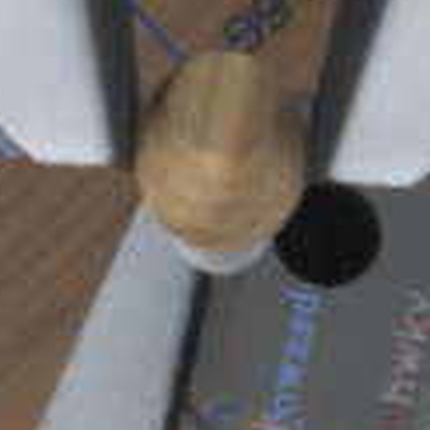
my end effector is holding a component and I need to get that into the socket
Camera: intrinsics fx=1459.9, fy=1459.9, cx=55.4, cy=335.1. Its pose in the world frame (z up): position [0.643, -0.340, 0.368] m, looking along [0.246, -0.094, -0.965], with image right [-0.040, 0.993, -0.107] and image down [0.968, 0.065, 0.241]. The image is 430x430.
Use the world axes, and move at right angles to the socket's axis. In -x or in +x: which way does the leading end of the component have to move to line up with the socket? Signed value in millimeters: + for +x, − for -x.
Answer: -0.6
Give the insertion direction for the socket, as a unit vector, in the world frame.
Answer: [0.38, -0.09, -0.92]
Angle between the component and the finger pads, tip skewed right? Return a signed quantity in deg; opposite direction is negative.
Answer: 1
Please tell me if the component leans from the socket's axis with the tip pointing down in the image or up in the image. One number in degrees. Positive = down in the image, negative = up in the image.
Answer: 1
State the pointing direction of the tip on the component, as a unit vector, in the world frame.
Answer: [0.39, 0.03, -0.92]
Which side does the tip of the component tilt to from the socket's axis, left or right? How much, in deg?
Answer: right, 6°
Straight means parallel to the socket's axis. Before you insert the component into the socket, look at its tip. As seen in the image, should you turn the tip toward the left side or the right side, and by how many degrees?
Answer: The left side, 6 degrees
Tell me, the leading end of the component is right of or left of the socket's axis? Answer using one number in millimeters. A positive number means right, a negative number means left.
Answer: -10.6
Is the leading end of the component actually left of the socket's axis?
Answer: yes
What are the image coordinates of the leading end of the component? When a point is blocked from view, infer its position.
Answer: (221, 226)
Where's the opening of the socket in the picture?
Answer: (326, 233)
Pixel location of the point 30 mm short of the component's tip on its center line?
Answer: (222, 130)
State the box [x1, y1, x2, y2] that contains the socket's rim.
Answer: [274, 182, 378, 284]
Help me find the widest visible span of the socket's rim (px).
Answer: 104 px
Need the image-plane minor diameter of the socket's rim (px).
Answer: 100 px
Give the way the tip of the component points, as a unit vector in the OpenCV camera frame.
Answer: [0.11, 0.16, 0.98]
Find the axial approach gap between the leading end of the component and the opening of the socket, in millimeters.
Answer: 4.1 mm
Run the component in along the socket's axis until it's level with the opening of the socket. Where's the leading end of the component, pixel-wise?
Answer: (216, 235)
